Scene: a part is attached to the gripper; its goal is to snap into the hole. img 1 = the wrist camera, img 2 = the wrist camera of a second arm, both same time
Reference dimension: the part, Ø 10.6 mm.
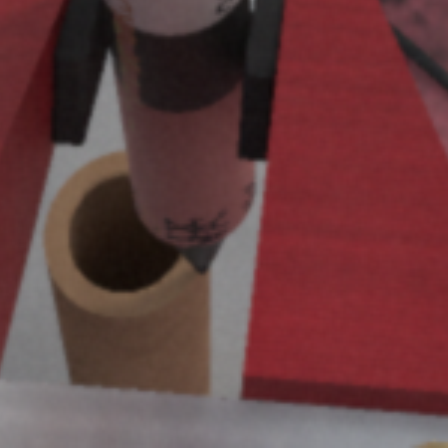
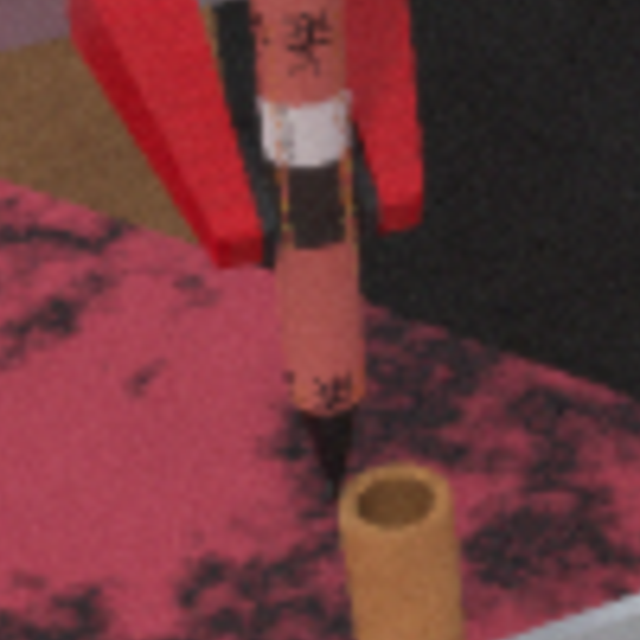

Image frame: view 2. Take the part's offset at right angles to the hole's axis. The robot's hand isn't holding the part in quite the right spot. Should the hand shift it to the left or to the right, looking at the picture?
It should shift it to the right.
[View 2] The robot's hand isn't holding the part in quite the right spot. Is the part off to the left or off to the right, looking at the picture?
It's off to the left.
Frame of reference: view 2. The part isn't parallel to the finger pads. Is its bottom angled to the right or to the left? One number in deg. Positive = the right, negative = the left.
-2
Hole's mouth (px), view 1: (127, 231)
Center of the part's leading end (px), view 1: (202, 268)
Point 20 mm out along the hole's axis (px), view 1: (119, 143)
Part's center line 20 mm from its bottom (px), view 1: (194, 180)
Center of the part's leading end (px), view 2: (336, 500)
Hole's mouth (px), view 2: (394, 499)
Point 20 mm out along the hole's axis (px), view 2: (381, 383)
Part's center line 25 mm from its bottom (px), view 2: (323, 352)
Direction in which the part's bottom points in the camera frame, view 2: [-0.03, 0.72, 0.69]
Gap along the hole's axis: 0.2 mm
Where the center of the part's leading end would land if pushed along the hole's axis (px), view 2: (336, 501)
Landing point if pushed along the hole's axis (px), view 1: (202, 269)
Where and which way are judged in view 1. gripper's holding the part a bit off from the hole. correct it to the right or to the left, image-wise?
to the left
